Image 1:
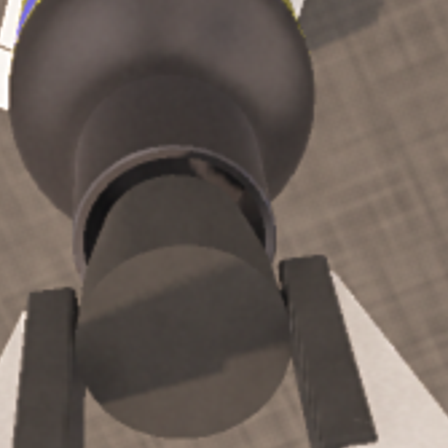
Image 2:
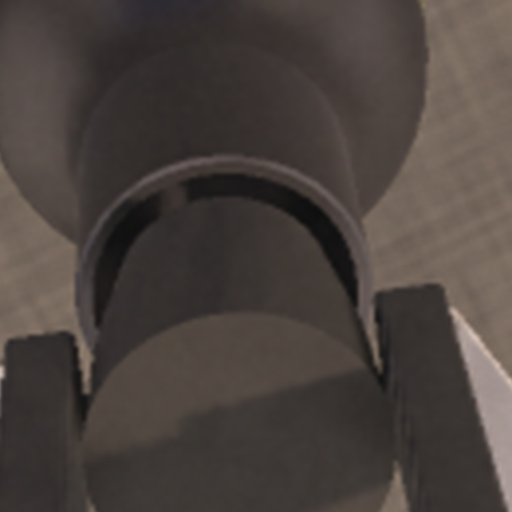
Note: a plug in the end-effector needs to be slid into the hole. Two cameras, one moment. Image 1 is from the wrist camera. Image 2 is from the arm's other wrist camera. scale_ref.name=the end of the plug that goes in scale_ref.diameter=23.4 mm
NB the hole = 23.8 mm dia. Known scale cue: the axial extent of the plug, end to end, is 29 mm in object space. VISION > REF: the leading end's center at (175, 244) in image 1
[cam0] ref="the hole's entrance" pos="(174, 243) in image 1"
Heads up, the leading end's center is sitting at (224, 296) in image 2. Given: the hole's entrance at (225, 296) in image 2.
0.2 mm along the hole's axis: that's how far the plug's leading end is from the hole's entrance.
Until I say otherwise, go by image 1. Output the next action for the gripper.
It's lined up and straight, so slide it straight in.
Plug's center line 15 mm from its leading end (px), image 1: (179, 293)
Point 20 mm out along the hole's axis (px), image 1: (180, 310)
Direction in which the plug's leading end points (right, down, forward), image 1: [-0.05, -0.43, 0.90]
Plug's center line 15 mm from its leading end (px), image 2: (232, 374)
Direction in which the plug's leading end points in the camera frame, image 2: [-0.06, -0.45, 0.89]
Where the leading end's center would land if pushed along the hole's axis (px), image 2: (224, 295)
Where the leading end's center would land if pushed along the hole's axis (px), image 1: (175, 243)

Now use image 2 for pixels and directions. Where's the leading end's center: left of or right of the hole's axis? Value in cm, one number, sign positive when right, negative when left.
0.00
